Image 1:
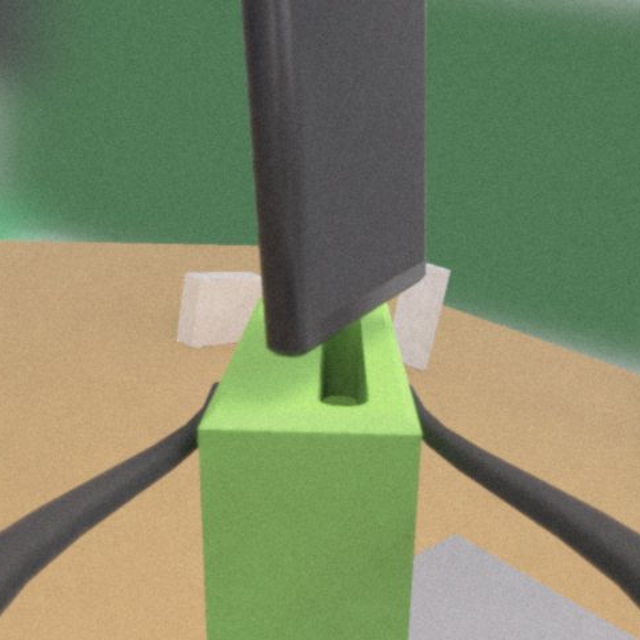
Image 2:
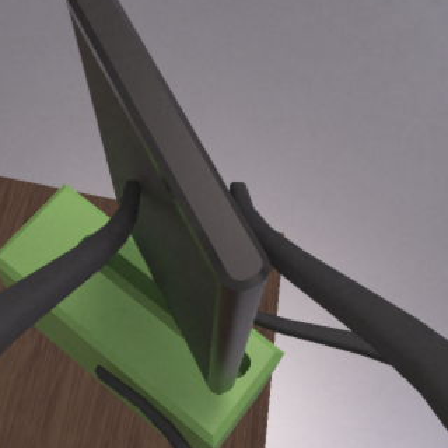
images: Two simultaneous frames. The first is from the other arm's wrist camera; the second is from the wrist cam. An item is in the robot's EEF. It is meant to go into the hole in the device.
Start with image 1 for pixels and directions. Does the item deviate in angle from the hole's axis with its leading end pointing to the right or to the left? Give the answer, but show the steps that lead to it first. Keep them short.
Leading end at (359, 310)
50 mm back along its center line: (351, 39)
If it were straight, that would be at (369, 39)
The difference has a component of 17.9 px to the left
At about 5.59 px/mm, that's 17.9 / 5.59 = 3.2 mm
Its tail end leans asin(3.2 / 50) = 4° that way, so its leading end points to the right
Final answer: Right
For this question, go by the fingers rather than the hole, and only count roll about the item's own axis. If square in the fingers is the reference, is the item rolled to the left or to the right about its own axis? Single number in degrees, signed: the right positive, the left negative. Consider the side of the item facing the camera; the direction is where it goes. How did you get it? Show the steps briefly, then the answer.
Across its leading end, its midline runs from (347, 309) to (372, 311)
Square in the fingers, that would run from (351, 308) to (368, 312)
So it's rolled about 28° to the right
Final answer: 28
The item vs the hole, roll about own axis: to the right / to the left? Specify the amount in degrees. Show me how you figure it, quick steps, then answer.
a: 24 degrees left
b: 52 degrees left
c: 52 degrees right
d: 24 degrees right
Across its leading end, its midline runs from (347, 309) to (372, 311)
Matched to the hole, that would run from (346, 311) to (373, 309)
So it's rolled about 24° to the left
Final answer: a
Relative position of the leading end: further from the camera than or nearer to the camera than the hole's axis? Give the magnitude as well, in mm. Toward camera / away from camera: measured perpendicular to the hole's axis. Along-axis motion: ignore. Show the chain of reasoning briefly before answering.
Image 1: leading end at (359, 310), hole at (342, 347)
Image 2: leading end at (174, 292), hole at (160, 303)
Let g be the gap along the axis, d the offset away from image 1's camera, and s the offset to the right in image 1
s ≈ 3.3 mm
In image 1 it looks 7.5 mm out along the axis: 0.96 g + 0.29 d = 7.5
In image 2 it looks 4.1 mm across the axis (right is positive): -0.76 d + 0.65 s = 4.1
Solving: g = 8.6 mm, d = -2.6 mm
Final answer: Nearer, 2.6 mm
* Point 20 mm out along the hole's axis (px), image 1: (345, 251)
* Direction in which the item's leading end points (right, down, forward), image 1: [0.05, 0.95, 0.32]
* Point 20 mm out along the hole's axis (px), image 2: (160, 282)
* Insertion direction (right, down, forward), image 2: [-0.02, 0.45, 0.89]
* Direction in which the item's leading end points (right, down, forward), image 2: [0.03, 0.41, 0.91]
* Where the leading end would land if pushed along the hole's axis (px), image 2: (174, 300)
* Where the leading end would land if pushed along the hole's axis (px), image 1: (358, 351)
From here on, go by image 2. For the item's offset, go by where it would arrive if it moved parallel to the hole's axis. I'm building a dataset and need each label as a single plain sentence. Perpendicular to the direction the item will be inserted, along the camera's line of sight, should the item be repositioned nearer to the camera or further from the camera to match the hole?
It should be repositioned nearer to the camera.
